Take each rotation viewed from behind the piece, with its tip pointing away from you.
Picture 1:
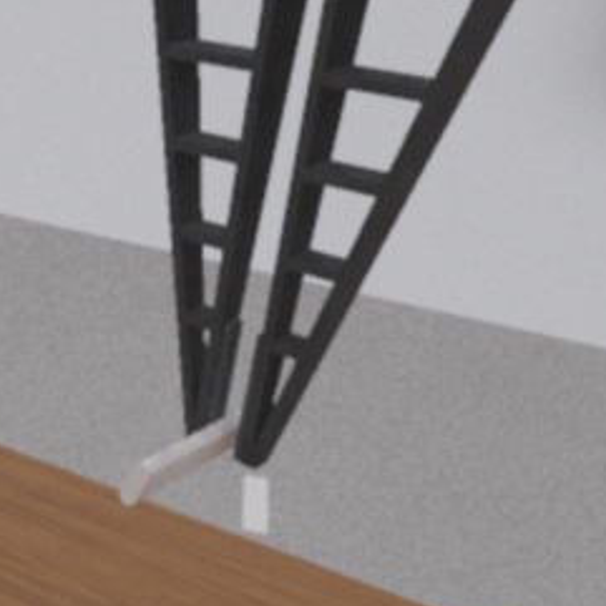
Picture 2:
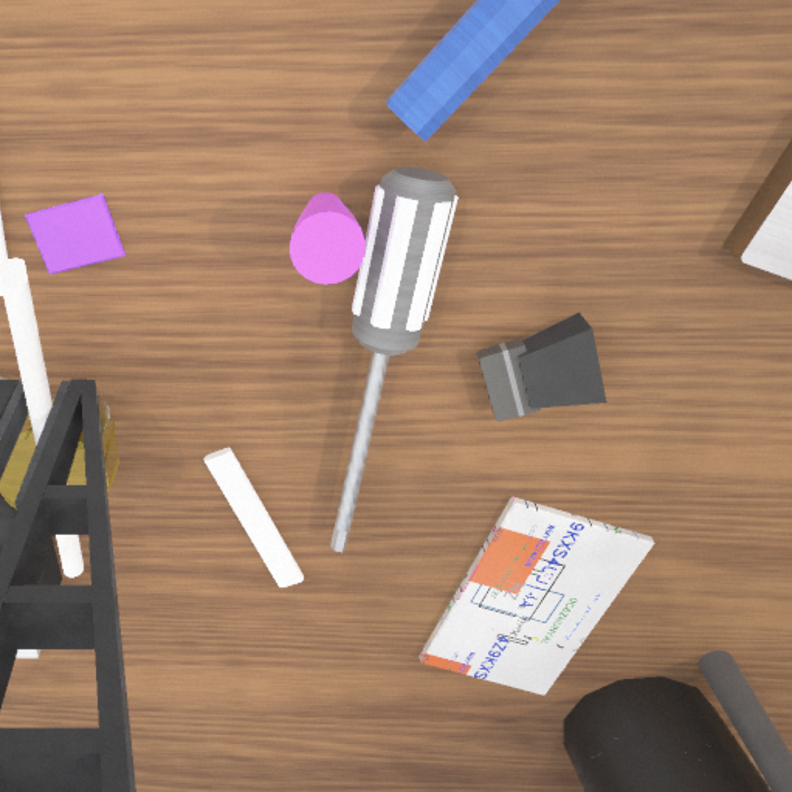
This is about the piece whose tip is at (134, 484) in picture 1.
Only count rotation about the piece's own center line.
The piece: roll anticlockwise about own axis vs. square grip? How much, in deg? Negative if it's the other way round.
19
